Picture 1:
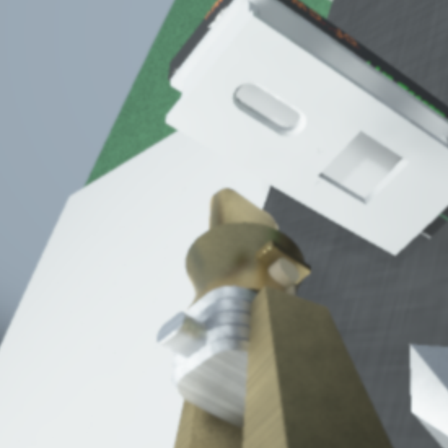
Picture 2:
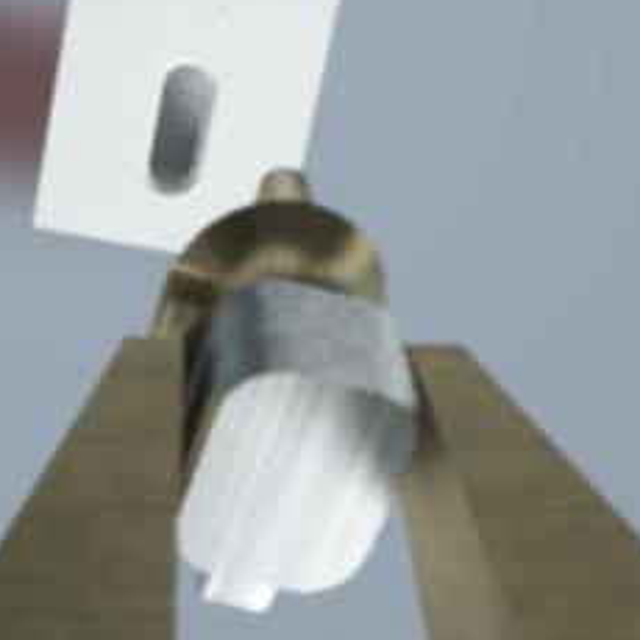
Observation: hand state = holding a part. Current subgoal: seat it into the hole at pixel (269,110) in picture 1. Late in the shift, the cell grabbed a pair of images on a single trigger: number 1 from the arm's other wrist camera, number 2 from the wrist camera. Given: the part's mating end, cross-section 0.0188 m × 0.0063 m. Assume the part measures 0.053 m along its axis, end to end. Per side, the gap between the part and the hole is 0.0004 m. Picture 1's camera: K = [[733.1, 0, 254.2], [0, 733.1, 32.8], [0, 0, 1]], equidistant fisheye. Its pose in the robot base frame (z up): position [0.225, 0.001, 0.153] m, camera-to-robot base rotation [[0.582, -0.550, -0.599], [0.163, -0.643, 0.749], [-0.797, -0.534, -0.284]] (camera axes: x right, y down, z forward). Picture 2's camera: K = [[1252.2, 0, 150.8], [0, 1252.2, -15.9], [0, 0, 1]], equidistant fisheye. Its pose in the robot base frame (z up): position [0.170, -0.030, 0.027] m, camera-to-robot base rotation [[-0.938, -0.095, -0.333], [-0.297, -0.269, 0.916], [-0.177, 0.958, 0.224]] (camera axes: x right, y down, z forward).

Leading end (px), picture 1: [244, 209]
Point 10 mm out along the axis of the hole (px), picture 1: [271, 131]
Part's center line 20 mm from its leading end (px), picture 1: [245, 267]
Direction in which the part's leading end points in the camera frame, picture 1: [-0.02, -0.41, 0.91]
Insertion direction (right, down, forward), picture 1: [-0.04, -0.42, 0.91]
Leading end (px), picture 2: [267, 225]
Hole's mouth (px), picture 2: [178, 128]
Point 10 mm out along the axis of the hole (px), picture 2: [177, 153]
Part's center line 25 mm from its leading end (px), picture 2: [278, 326]
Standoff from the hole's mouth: 29.1 mm
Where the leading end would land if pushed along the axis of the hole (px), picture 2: [256, 145]
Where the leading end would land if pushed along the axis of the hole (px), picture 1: [241, 140]

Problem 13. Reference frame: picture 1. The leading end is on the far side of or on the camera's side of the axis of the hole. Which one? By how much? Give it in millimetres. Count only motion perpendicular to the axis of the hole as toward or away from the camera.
8.6 mm to the far side

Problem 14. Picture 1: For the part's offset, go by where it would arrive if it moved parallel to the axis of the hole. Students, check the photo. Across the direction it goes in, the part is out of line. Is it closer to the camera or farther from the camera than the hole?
Farther

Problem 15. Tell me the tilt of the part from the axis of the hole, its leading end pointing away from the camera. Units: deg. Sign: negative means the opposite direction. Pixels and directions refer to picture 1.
1

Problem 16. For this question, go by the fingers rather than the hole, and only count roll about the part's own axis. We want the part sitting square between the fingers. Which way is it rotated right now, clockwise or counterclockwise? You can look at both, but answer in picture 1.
Right now it's rotated clockwise, by 14°.

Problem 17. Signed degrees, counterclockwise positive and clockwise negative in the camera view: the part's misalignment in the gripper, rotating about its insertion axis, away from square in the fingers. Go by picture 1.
-14°

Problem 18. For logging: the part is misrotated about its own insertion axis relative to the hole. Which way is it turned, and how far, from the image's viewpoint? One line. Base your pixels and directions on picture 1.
clockwise 5 degrees

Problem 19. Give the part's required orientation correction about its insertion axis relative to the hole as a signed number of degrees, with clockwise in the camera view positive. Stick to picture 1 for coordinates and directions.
-5°

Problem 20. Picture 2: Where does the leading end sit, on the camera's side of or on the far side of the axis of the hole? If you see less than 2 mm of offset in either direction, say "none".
Far side

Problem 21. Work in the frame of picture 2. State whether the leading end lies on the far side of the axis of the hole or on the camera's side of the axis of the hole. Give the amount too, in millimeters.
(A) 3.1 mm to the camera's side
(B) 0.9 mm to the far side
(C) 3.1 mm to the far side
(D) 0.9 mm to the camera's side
C
